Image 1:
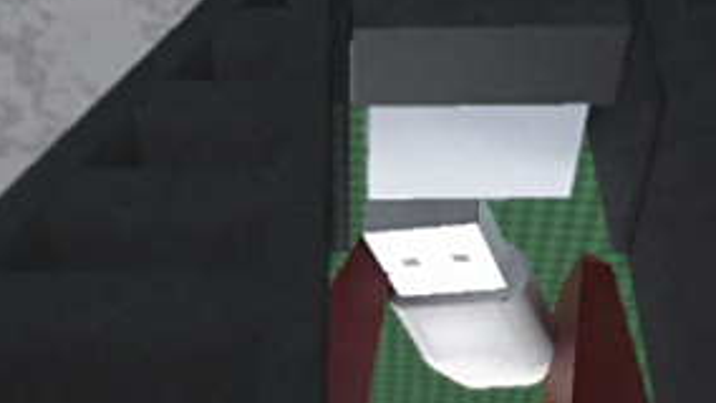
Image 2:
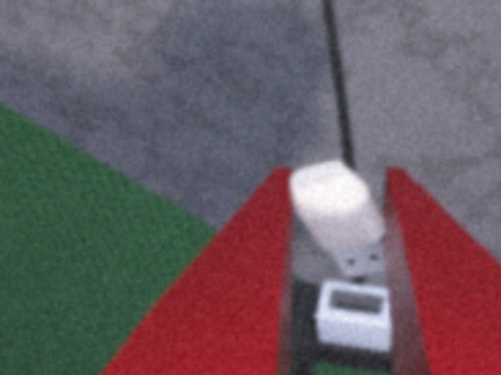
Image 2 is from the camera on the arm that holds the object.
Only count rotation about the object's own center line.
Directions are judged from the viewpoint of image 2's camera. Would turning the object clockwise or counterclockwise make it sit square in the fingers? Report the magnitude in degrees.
counterclockwise, 4 degrees
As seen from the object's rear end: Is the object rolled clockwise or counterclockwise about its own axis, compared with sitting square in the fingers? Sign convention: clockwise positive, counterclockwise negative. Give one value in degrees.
4
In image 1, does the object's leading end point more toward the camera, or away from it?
toward
